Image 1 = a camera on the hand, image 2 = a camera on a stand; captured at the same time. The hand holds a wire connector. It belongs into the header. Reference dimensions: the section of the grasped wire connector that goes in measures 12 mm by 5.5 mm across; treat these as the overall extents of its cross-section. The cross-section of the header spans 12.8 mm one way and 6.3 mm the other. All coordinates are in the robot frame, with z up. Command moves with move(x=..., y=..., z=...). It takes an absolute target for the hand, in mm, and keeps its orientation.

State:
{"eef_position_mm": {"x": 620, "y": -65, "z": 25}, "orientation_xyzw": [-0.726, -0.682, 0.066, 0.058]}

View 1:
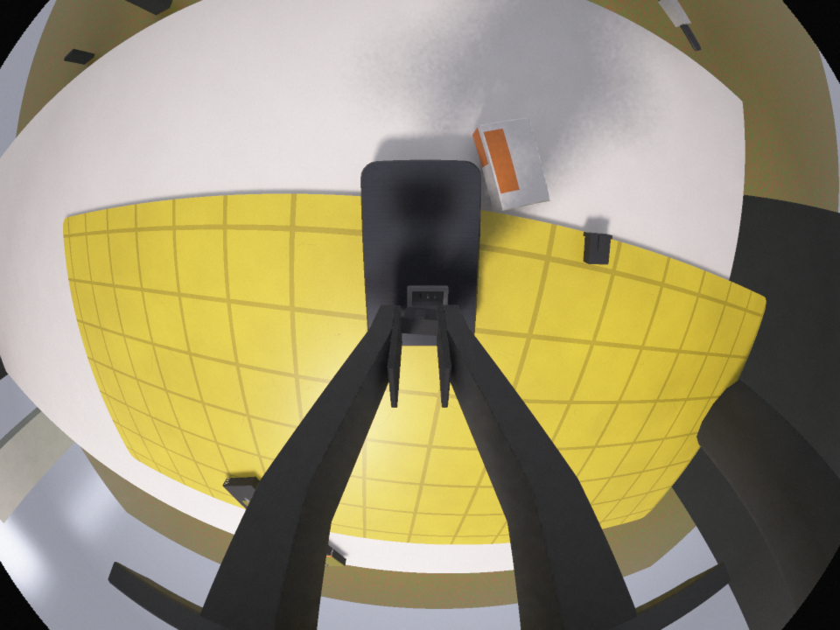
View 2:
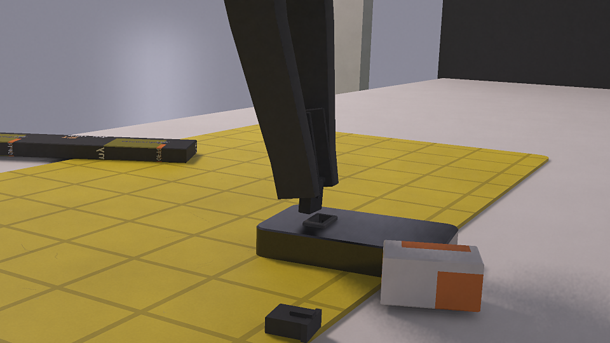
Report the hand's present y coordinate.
-65 mm
